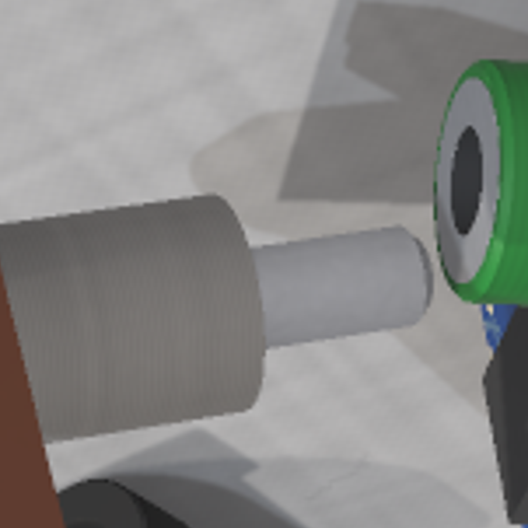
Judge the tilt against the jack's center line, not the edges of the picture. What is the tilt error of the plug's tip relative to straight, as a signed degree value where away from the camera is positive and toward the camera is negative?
+8°

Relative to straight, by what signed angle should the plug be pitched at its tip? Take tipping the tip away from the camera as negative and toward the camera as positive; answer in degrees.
+8°

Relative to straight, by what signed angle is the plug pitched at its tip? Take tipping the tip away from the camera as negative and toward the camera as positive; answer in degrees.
-8°

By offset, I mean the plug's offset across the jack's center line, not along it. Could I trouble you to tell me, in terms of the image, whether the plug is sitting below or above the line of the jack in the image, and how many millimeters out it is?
Below, 5.0 mm

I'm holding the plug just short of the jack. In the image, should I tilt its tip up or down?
Down

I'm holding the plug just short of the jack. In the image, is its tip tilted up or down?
Up

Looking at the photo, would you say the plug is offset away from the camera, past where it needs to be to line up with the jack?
Yes

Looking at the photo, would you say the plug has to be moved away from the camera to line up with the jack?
No
